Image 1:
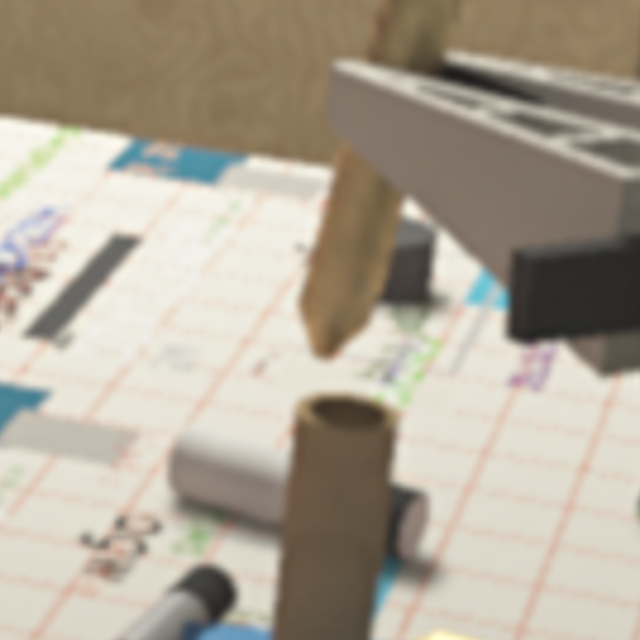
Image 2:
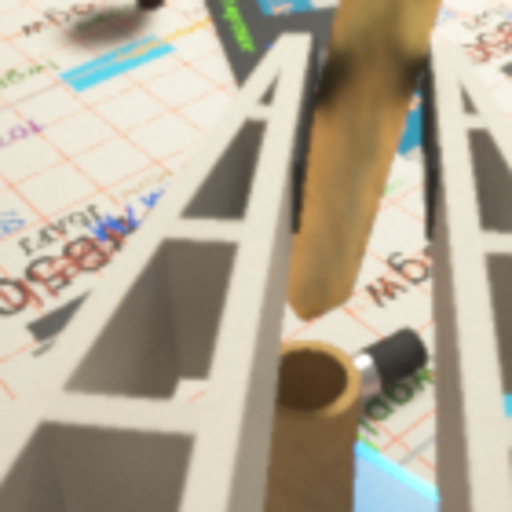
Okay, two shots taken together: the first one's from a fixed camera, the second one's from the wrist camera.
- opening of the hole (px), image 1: (347, 411)
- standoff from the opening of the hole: 7.7 mm
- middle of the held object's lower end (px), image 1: (321, 358)
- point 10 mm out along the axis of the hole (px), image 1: (353, 364)
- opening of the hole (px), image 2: (306, 378)
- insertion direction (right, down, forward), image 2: [-0.04, 0.81, 0.59]
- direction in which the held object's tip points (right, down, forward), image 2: [-0.22, 0.78, 0.58]
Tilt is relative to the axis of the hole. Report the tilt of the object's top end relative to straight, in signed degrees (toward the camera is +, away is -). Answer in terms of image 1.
-6.0°
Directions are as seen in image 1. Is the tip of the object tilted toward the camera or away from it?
toward
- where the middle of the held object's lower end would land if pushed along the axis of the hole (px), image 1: (317, 393)
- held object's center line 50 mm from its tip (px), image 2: (361, 105)
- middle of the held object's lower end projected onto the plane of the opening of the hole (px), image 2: (305, 341)
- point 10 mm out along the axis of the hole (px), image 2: (306, 343)
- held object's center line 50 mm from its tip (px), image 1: (388, 117)
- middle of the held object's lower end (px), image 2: (305, 314)
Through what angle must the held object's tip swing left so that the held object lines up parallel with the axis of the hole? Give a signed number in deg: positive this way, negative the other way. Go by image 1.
-8.8
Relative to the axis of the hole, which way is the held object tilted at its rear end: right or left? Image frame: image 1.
right
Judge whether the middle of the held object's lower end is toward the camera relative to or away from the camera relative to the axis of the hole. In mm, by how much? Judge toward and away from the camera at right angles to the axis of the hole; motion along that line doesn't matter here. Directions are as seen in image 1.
away, 7.6 mm
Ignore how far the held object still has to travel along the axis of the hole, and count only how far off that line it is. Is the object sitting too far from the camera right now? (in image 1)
Yes
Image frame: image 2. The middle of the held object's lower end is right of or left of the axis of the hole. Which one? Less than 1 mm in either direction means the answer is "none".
none
